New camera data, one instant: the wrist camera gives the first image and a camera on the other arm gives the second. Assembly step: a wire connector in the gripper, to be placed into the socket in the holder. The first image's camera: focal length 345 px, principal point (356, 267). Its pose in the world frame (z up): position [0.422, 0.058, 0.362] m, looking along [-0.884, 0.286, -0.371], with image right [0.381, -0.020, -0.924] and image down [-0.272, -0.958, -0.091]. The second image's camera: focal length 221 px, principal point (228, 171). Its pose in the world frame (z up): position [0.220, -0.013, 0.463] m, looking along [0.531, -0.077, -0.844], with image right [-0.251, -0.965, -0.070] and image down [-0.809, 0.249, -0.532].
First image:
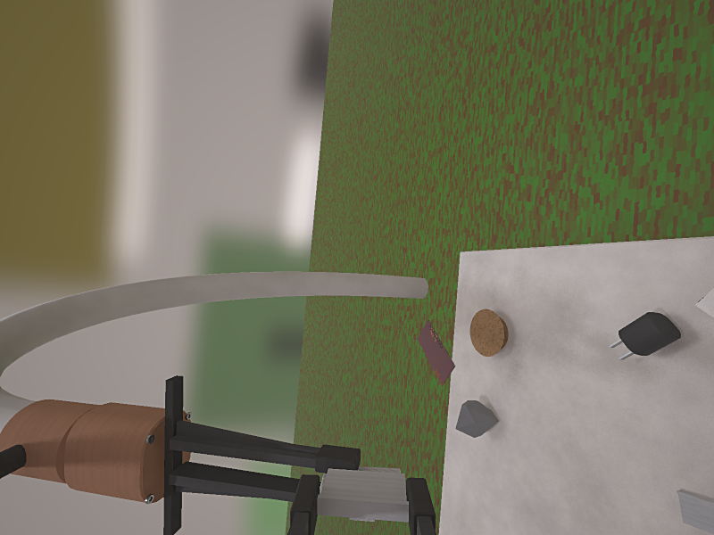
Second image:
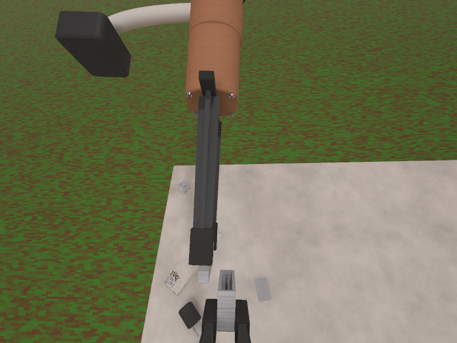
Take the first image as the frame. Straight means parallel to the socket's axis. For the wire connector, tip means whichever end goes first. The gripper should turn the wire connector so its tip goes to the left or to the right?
So the tip goes to the left.
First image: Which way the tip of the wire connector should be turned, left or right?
It should be turned to the left.
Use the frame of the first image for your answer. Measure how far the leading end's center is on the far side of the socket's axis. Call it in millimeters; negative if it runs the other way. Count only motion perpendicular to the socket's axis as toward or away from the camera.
-15.7
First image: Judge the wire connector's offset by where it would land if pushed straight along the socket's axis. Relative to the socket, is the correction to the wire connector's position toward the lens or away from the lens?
Away from the lens
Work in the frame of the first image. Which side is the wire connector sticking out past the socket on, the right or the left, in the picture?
right
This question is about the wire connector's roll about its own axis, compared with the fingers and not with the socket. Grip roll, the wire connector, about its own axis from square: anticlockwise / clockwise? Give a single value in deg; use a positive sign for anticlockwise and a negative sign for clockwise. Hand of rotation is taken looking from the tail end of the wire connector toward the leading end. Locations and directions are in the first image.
0
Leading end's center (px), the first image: (366, 477)
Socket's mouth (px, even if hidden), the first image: (360, 505)
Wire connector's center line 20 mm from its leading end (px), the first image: (362, 506)
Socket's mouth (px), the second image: (227, 279)
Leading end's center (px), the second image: (206, 273)
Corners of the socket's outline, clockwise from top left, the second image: (222, 270), (231, 270), (232, 290), (221, 289)
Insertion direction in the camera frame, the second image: [-0.03, 0.99, -0.11]
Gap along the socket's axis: 2.9 mm
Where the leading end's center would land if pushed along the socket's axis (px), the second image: (205, 277)
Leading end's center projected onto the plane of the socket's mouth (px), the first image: (366, 474)
